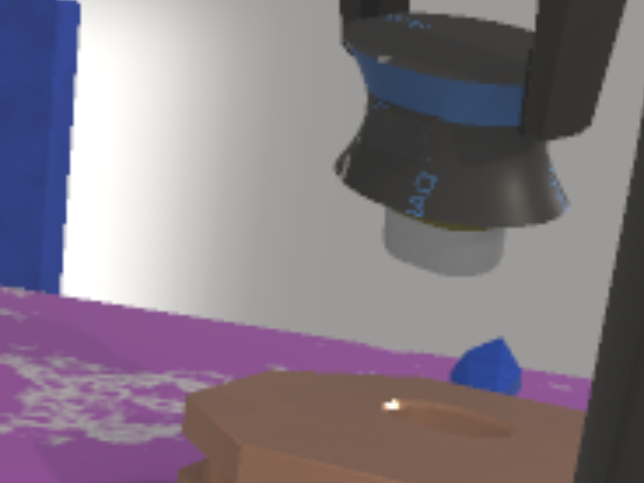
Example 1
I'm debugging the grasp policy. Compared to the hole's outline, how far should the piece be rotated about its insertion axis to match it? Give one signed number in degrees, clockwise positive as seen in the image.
8°
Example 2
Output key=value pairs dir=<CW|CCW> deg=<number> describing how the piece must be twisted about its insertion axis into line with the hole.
dir=CW deg=8
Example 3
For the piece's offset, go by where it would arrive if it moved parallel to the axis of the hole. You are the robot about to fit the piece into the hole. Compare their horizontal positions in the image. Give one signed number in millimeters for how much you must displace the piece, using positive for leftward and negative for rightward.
-6.2 mm
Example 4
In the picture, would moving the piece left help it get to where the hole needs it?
No
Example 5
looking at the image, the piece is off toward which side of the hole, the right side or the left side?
the left side
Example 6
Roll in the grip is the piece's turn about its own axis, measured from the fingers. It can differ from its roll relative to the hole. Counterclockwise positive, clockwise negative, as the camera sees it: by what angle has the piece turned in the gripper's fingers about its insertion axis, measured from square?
14°
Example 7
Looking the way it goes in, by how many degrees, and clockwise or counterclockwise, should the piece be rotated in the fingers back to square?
It should be rotated 14° clockwise back to square.
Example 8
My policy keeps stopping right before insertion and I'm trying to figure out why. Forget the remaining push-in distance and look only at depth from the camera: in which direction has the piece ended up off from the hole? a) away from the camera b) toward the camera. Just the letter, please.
a
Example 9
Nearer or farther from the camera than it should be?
farther
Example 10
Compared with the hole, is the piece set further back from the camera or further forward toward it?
Further back
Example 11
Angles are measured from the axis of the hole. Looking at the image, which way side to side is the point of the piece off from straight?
Right
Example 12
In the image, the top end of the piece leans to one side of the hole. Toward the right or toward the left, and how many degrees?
Toward the left, 3°
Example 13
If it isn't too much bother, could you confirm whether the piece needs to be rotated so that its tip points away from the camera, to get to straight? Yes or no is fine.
No
